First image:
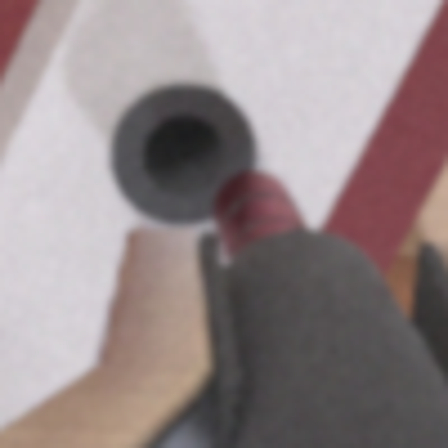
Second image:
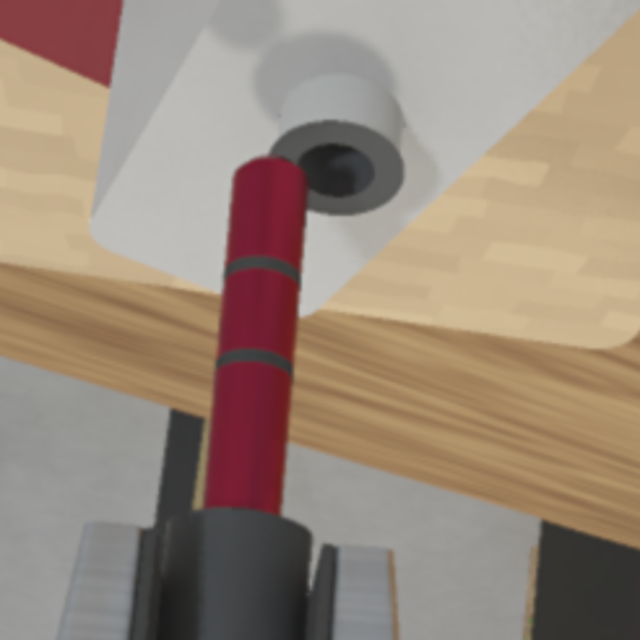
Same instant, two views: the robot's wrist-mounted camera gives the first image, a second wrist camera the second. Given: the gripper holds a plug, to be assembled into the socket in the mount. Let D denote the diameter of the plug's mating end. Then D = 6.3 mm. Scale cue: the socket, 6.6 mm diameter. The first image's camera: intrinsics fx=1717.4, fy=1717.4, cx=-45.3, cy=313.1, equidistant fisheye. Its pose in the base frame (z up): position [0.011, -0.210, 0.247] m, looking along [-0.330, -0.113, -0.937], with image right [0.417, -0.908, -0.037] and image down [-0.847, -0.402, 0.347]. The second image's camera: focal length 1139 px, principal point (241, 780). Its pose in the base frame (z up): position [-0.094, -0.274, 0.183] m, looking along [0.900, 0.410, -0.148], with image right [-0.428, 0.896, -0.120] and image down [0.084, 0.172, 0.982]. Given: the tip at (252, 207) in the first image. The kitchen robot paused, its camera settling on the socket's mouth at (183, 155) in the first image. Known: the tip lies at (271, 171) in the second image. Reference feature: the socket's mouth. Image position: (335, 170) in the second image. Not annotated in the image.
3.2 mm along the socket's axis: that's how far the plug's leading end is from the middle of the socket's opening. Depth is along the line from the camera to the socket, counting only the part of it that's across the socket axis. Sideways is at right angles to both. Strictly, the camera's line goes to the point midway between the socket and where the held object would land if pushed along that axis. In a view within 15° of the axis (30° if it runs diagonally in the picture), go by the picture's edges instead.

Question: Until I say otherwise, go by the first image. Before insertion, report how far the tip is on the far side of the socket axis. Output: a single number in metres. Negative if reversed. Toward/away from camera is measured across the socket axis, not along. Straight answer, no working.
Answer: +0.0050
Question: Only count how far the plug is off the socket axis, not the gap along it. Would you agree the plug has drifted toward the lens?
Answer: No
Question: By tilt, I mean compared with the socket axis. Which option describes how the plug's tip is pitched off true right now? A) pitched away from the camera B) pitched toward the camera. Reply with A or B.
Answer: A
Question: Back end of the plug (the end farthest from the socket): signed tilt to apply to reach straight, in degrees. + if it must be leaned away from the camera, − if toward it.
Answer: 4.0°
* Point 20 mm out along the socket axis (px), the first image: (210, 232)
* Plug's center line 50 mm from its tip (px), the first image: (345, 439)
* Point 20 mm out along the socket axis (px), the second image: (308, 391)
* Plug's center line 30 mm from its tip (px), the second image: (240, 532)
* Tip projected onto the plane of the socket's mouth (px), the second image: (276, 136)
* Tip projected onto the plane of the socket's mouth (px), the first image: (247, 195)
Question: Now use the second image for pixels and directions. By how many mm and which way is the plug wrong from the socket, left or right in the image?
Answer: 5.2 mm left
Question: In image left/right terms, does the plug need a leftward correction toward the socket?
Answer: No
